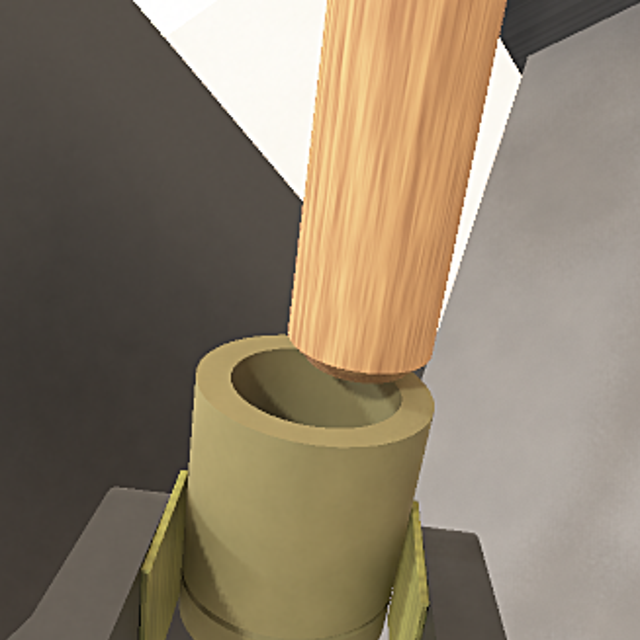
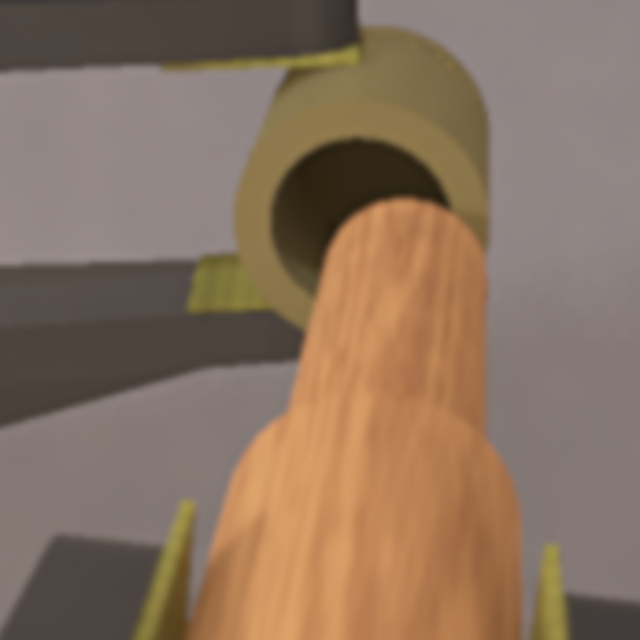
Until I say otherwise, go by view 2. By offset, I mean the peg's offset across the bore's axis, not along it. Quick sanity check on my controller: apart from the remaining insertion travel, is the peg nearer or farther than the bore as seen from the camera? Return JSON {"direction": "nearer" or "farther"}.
{"direction": "farther"}
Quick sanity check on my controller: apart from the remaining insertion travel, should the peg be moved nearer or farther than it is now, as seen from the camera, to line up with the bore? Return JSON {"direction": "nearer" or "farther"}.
{"direction": "nearer"}
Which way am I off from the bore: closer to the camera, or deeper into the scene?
Deeper into the scene.
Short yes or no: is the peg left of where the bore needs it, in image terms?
No
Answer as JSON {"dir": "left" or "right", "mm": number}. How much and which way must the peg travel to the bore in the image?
{"dir": "left", "mm": 3.9}
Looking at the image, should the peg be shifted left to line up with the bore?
Yes
